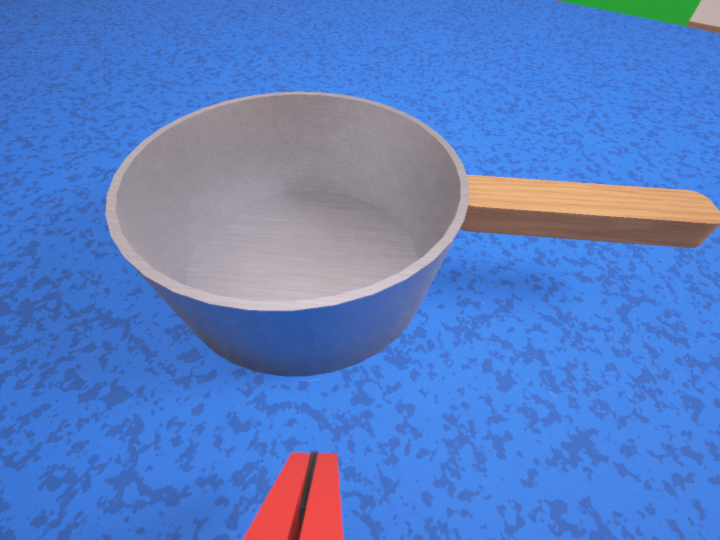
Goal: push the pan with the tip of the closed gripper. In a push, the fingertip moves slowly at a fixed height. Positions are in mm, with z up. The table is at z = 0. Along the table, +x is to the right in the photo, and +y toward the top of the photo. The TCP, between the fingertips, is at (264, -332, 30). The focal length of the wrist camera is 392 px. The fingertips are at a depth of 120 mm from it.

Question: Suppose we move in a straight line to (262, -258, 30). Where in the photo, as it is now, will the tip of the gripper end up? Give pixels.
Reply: (322, 276)

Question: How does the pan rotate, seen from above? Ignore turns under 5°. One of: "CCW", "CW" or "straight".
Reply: straight
